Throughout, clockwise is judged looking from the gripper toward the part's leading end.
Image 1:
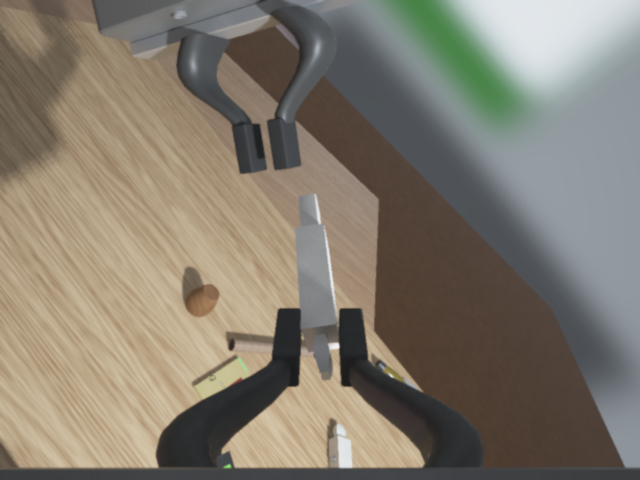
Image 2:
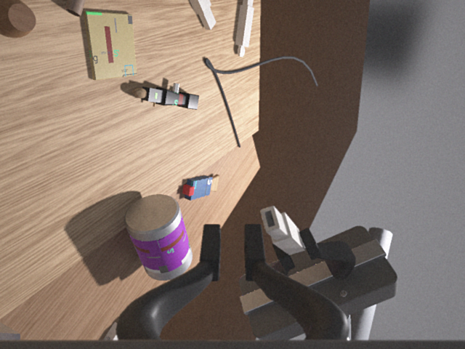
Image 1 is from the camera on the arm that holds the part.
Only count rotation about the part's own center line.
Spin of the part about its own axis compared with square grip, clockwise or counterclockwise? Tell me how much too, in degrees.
counterclockwise, 8°

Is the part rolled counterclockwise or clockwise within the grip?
counterclockwise
